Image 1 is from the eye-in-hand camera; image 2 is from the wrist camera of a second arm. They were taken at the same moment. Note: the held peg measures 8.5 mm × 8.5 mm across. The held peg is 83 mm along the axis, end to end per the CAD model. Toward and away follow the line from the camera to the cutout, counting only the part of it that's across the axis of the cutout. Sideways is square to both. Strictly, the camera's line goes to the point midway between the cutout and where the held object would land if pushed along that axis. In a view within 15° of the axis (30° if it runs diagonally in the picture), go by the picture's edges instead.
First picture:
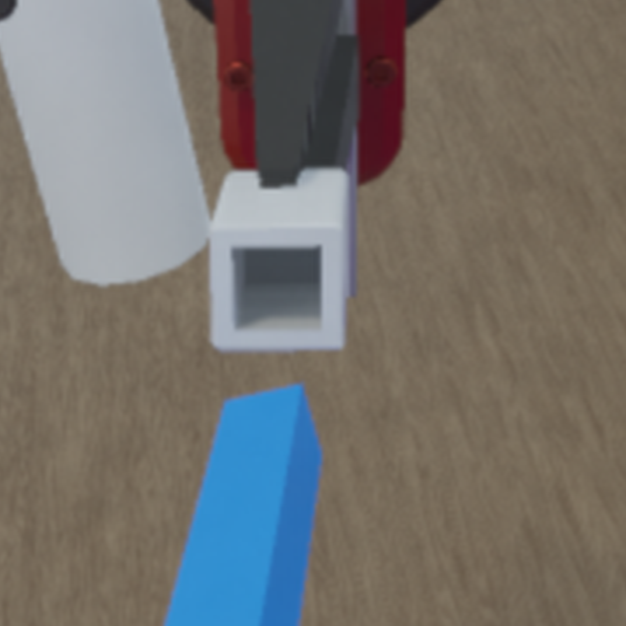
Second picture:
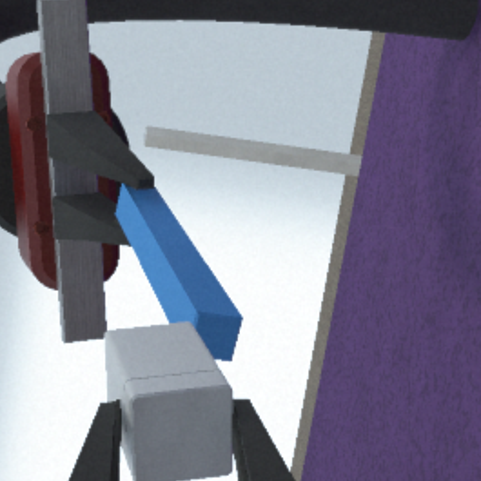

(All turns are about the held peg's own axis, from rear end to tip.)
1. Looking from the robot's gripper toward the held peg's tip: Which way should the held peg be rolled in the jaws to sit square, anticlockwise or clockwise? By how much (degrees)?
13.9° clockwise

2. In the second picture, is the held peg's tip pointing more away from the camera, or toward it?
Toward
